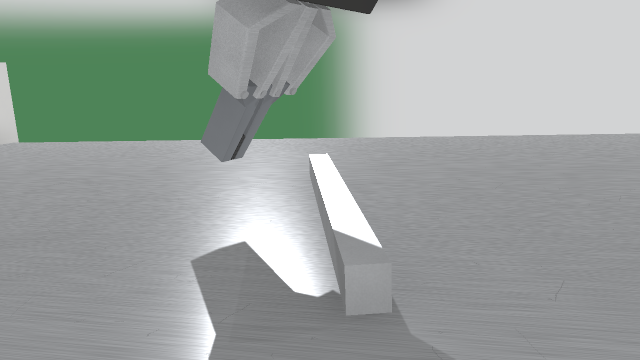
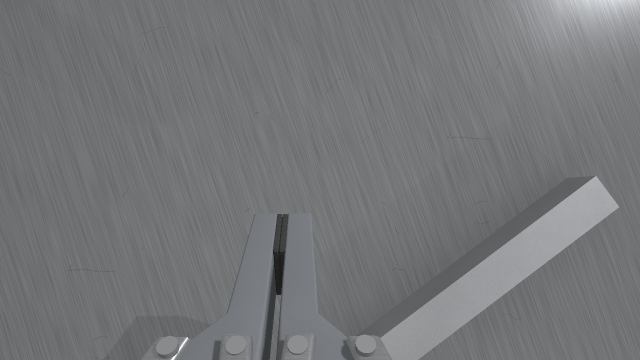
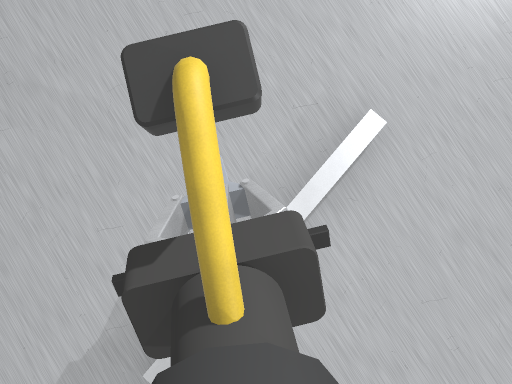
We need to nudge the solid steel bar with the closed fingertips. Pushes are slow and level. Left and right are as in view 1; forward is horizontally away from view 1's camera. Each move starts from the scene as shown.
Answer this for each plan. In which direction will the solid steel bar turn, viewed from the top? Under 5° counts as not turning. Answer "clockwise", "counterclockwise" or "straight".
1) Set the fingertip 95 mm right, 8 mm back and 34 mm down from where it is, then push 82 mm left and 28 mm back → clockwise
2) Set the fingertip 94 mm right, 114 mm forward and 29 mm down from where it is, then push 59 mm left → counterclockwise
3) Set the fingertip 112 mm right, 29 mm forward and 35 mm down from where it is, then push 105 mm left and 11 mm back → counterclockwise
